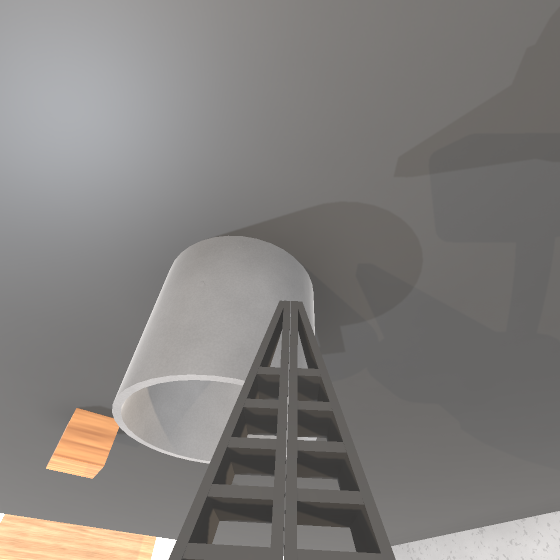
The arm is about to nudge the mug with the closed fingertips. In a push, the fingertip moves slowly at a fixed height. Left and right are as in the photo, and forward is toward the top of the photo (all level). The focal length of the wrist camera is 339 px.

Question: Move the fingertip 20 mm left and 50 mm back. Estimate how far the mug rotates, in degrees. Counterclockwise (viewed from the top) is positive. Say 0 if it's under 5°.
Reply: 0

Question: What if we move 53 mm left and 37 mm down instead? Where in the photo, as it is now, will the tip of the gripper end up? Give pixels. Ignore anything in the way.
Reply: (163, 238)
